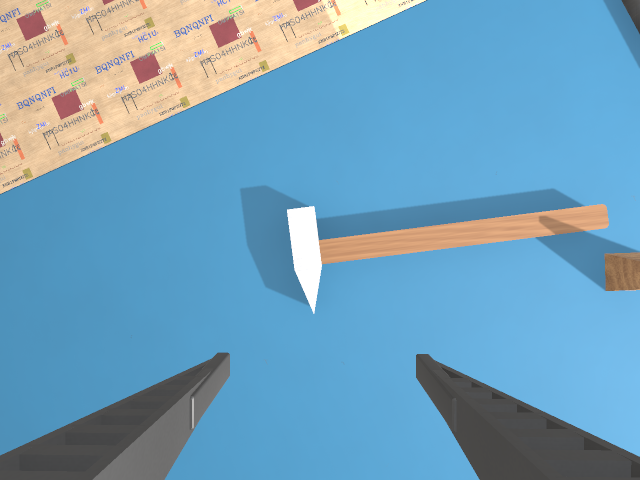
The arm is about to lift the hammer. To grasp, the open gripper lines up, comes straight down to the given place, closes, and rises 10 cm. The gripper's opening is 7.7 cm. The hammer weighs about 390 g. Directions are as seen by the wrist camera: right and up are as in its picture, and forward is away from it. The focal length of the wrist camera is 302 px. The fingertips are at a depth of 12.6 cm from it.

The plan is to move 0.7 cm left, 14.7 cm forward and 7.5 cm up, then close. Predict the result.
It's held firmly, and lifts cleanly.
